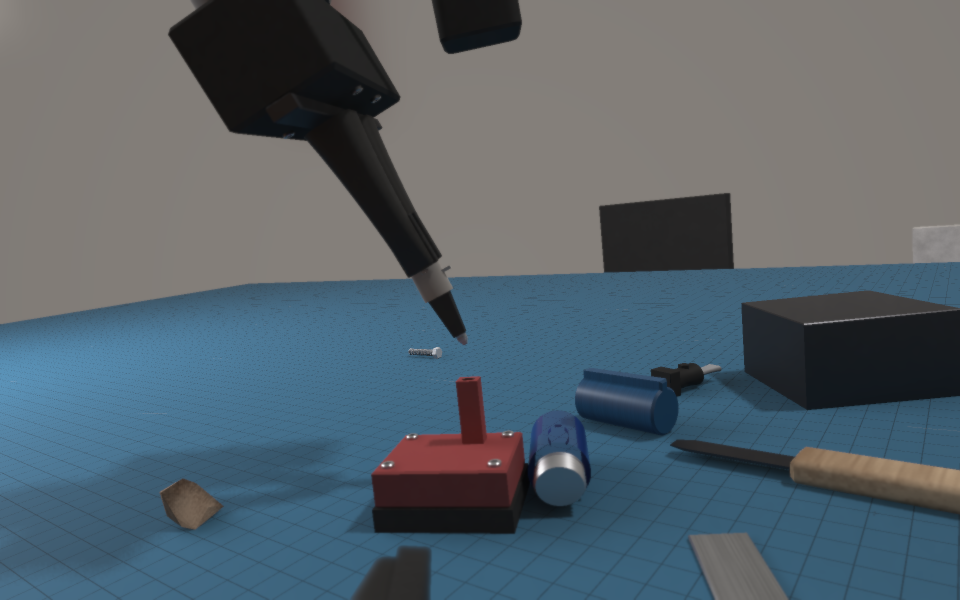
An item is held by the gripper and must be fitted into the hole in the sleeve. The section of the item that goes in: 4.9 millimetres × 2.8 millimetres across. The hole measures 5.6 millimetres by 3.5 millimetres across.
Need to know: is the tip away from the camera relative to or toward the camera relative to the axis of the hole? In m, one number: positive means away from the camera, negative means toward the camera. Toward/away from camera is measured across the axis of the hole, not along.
+0.0175
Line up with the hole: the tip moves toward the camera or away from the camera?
toward
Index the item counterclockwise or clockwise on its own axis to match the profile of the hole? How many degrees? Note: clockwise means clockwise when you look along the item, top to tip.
Can't tell exactly from this view: probably between 35° clockwise and 9° counterclockwise. I'd look again from closer, or from another side.
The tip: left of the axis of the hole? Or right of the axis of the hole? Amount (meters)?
right, 0.0005 m
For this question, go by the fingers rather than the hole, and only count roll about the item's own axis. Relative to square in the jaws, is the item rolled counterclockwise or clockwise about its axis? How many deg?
Can't tell exactly from this view: probably between 23° clockwise and 21° counterclockwise. I'd look again from closer, or from another side.
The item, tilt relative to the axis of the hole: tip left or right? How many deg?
right, 22°
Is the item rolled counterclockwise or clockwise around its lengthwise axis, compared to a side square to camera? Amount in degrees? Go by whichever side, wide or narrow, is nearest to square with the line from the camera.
Hard to tell from this view: somewhere between 29° clockwise and 15° counterclockwise. I'd look again from closer, or from another side.
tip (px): (465, 344)
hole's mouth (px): (468, 379)
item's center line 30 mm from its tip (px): (434, 287)
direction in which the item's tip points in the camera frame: [0.47, 0.88, 0.08]
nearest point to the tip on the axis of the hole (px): (465, 352)
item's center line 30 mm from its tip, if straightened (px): (458, 279)
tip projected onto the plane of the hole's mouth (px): (468, 369)
